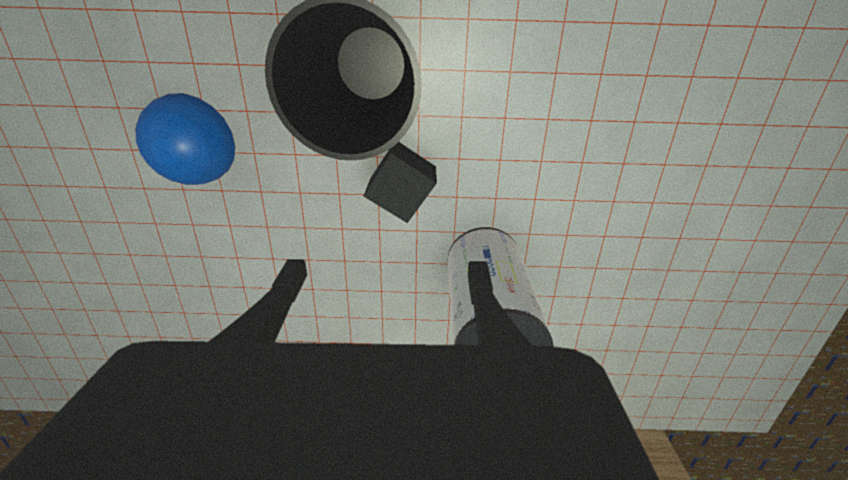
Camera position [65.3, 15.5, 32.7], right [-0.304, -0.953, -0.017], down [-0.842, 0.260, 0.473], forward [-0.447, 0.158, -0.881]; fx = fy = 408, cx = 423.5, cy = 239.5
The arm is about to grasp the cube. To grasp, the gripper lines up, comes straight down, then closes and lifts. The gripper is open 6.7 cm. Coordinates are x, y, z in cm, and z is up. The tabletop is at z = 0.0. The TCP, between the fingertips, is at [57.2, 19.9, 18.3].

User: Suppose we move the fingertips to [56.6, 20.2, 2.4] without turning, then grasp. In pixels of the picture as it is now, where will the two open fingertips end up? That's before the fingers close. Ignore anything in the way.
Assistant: [363, 164] and [450, 165]

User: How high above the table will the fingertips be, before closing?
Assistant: 2.4 cm

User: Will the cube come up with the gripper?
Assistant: No.

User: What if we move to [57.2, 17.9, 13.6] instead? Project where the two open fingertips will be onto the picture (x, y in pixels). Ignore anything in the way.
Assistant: [367, 209] and [499, 210]

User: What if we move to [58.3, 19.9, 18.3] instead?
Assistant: [295, 245] and [460, 247]

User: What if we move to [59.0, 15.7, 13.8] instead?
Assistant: [396, 164] and [537, 165]

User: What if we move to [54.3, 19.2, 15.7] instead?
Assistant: [358, 284] and [492, 285]
